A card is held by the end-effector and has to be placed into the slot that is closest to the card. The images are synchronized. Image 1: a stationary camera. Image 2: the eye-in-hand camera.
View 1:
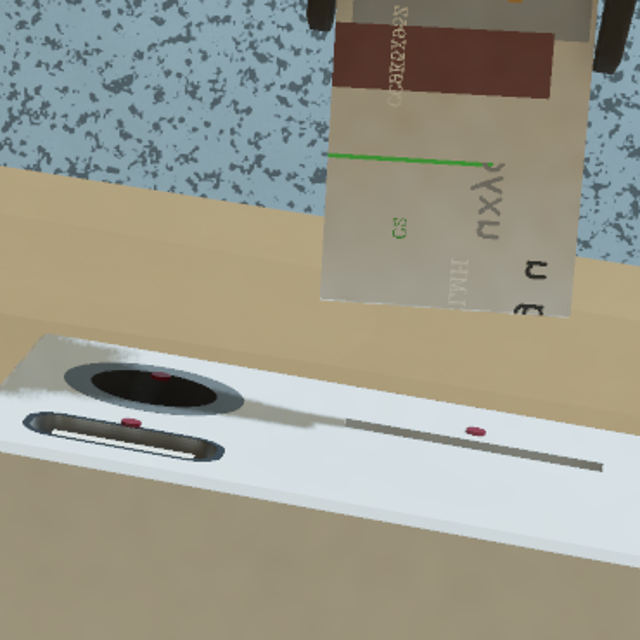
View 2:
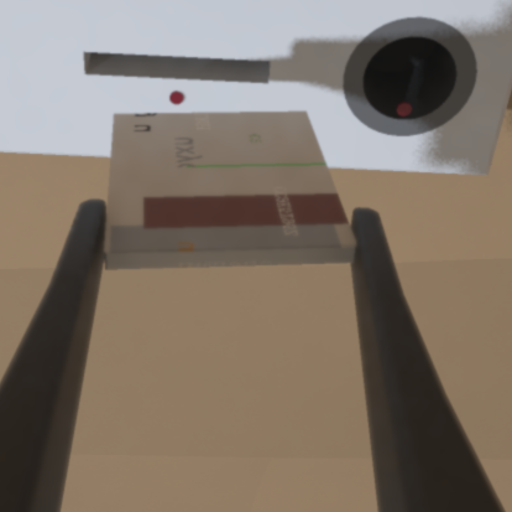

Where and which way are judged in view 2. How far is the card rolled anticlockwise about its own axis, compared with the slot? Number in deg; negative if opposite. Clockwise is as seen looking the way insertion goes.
1

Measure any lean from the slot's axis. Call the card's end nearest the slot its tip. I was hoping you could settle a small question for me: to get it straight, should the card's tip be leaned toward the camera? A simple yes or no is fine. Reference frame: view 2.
Yes

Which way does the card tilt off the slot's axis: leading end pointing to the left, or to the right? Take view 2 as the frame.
Left

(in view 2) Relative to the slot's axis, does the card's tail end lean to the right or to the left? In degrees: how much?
5° right
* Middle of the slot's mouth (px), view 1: (472, 444)
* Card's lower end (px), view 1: (444, 305)
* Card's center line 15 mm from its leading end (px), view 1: (455, 158)
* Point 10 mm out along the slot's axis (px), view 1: (490, 347)
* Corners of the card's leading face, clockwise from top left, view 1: (321, 293), (570, 311), (570, 318), (319, 300)
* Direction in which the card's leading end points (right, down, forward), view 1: [0.01, 0.92, 0.40]
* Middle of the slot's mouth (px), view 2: (176, 67)
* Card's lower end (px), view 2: (210, 119)
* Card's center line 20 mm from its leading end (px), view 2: (222, 196)
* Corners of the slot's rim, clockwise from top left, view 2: (83, 51), (270, 60), (268, 83), (84, 74)
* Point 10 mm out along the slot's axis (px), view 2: (171, 104)
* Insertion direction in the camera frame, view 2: [0.02, -0.63, 0.78]
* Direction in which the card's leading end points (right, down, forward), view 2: [-0.08, -0.53, 0.84]
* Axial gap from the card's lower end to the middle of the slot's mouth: 1.33 cm
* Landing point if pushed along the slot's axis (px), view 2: (214, 68)
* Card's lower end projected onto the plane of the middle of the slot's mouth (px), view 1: (421, 436)
